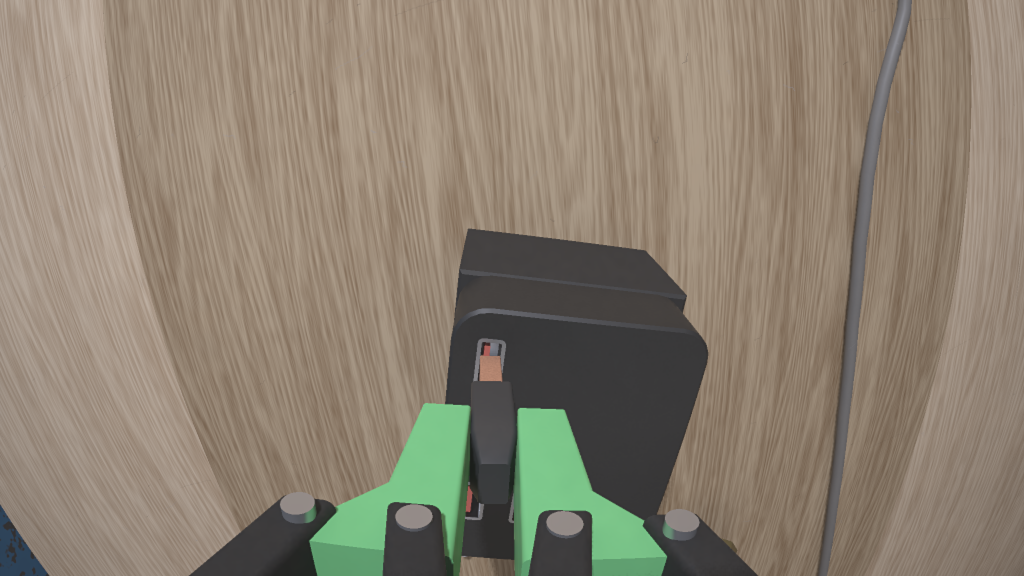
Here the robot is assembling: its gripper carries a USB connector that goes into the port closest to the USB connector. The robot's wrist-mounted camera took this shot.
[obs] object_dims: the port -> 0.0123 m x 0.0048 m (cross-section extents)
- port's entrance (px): [489, 365]
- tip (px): [489, 379]
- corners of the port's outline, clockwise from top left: [481, 341], [502, 343], [496, 389], [476, 387]
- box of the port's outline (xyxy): [476, 341, 502, 389]
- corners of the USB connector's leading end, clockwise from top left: [479, 355], [500, 355], [498, 401], [478, 401]
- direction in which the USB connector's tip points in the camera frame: [-0.06, -0.38, 0.92]
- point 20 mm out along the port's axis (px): [488, 411]
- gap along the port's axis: 9 mm
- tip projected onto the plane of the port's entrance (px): [489, 359]
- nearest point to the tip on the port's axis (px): [488, 385]
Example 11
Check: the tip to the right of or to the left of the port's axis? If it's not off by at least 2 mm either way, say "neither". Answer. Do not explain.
neither
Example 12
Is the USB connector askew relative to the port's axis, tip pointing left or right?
left
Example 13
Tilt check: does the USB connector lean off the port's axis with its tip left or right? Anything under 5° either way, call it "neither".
neither
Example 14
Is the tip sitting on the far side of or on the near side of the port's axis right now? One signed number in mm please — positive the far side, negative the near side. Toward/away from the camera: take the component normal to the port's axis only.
-2
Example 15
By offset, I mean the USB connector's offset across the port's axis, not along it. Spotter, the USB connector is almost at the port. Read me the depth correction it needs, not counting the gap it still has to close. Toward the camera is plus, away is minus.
-2 mm
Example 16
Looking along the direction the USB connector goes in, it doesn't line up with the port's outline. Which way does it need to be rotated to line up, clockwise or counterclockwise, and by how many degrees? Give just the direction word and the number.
clockwise 4
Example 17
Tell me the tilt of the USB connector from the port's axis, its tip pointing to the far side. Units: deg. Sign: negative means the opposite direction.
-3
